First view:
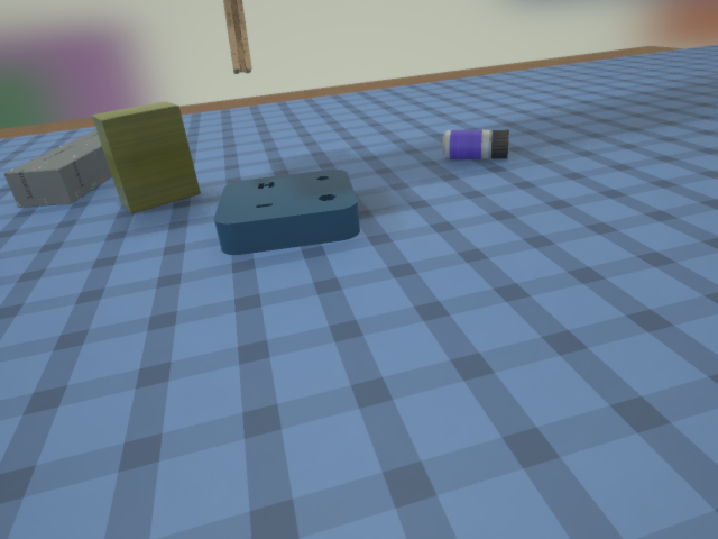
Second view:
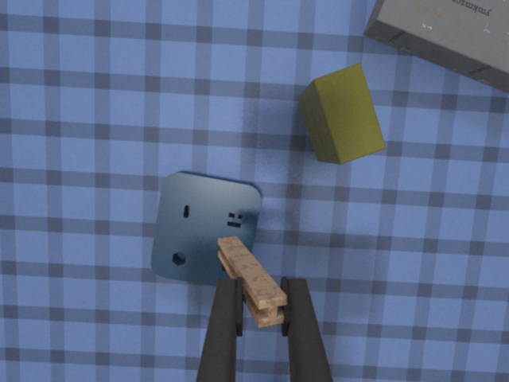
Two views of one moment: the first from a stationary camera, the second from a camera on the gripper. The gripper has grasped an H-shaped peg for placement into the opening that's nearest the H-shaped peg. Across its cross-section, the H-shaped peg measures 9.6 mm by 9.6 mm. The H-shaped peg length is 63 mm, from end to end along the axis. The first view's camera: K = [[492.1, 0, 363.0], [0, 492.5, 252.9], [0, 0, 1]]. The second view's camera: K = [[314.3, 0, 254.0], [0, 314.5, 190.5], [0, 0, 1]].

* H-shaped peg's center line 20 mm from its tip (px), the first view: (237,34)
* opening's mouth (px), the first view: (266,185)
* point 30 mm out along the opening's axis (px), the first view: (257,138)
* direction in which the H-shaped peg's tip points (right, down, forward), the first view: [0.11, 0.98, 0.15]

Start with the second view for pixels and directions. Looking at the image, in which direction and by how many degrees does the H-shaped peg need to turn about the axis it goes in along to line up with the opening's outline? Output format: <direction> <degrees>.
clockwise 10

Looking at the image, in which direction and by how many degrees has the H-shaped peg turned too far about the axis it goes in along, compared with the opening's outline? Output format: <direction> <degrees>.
counterclockwise 10

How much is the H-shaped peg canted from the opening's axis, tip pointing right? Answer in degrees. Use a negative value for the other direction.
-18

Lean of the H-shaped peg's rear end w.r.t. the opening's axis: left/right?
right
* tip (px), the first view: (242,71)

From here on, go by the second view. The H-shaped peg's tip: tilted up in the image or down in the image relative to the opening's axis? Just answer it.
up
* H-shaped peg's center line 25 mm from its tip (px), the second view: (240,265)
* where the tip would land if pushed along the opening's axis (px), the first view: (263,185)
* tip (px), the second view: (227,245)
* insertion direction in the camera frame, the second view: [0.00, -0.12, 0.99]
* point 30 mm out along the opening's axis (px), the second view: (232,230)
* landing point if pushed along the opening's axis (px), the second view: (234,218)
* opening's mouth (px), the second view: (234,220)
